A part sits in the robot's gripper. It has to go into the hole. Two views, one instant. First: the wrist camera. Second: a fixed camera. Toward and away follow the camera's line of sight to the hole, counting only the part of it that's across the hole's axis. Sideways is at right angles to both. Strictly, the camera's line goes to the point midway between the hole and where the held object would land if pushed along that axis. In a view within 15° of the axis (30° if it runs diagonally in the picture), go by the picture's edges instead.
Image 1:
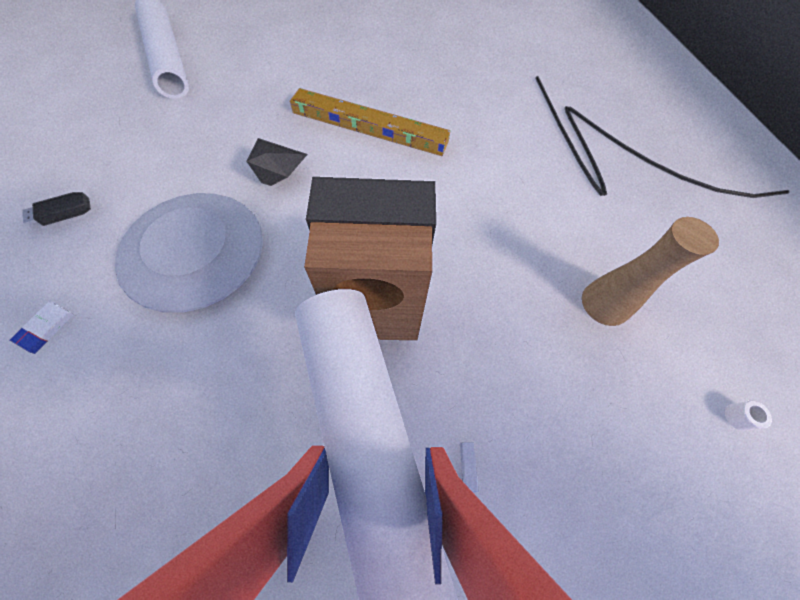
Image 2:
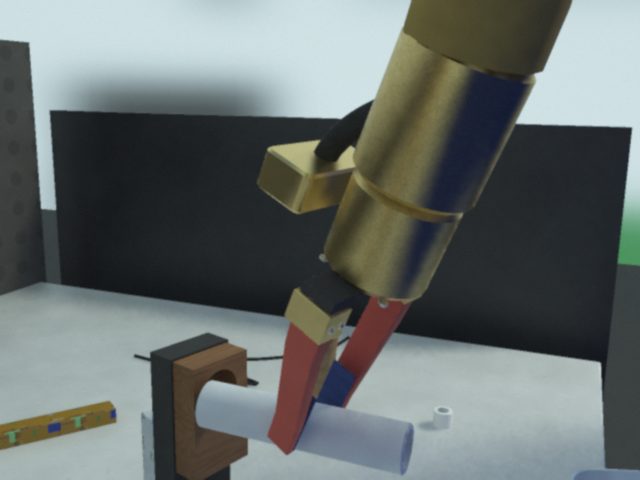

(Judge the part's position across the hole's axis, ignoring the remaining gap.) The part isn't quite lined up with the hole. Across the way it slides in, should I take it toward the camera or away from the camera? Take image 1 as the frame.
toward

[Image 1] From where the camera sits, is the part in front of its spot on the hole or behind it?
behind

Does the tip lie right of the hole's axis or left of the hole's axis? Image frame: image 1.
Left

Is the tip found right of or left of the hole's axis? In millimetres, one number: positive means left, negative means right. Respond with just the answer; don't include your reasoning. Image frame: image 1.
15
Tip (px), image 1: [330, 307]
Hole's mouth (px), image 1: [368, 295]
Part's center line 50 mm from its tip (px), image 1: [363, 429]
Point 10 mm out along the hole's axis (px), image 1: [366, 318]
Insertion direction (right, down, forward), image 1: [0.02, -0.91, 0.41]
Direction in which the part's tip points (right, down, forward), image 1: [-0.31, -0.88, 0.35]
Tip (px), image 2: [207, 403]
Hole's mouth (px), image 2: [220, 391]
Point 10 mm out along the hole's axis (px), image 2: [230, 396]
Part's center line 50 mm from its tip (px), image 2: [281, 420]
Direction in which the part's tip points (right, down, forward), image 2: [-0.94, -0.12, 0.33]
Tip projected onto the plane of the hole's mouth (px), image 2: [202, 401]
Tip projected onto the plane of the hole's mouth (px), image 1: [332, 295]

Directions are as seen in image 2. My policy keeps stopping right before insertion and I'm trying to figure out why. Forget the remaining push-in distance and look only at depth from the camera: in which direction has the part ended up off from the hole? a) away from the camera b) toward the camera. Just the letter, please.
b
